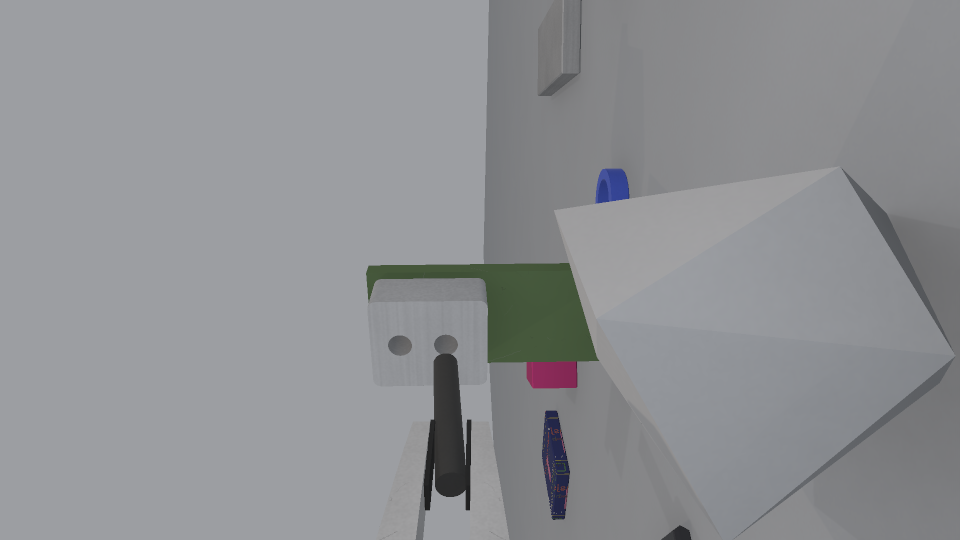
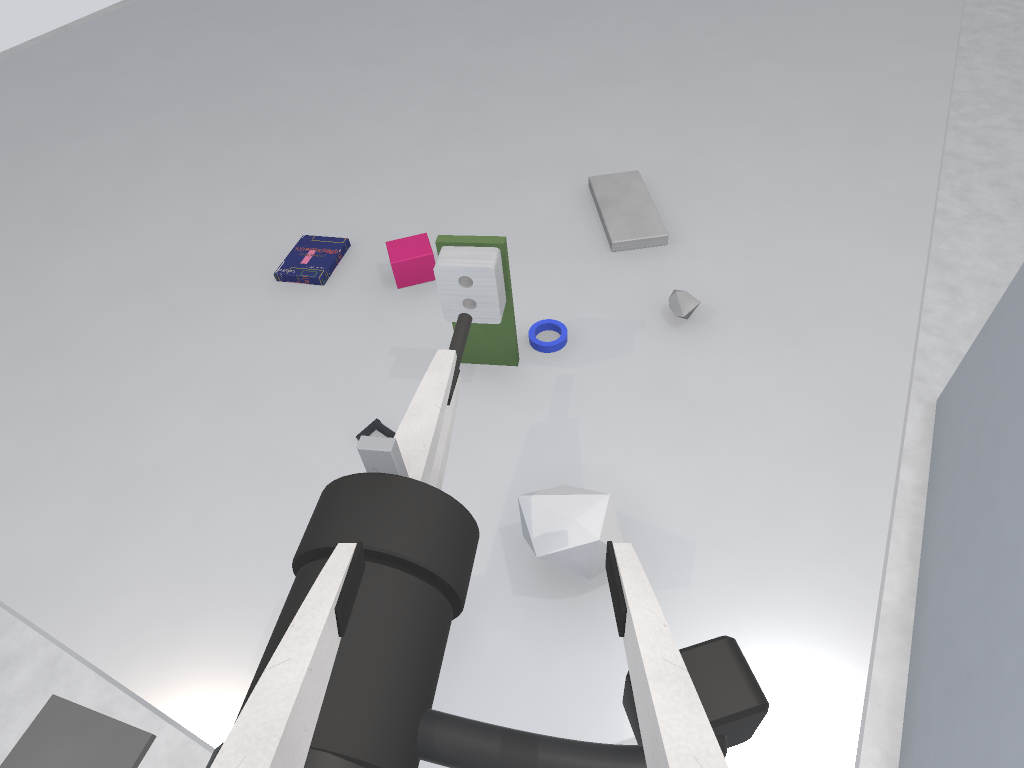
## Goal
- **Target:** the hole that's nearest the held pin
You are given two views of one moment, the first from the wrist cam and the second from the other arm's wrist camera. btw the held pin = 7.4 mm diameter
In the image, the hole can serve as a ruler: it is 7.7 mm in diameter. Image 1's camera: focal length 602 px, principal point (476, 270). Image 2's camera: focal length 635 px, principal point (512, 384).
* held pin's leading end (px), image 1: (445, 363)
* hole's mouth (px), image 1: (445, 344)
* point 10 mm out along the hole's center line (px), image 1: (445, 362)
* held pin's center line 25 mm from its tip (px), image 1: (447, 415)
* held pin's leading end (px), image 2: (465, 318)
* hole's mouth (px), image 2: (469, 304)
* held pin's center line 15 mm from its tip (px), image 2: (459, 339)
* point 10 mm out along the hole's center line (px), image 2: (465, 316)
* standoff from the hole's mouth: 11 mm
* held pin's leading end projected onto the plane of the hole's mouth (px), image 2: (469, 304)
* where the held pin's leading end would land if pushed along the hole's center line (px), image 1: (446, 344)
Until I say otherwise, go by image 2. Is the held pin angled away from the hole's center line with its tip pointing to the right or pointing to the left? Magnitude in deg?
1 deg left
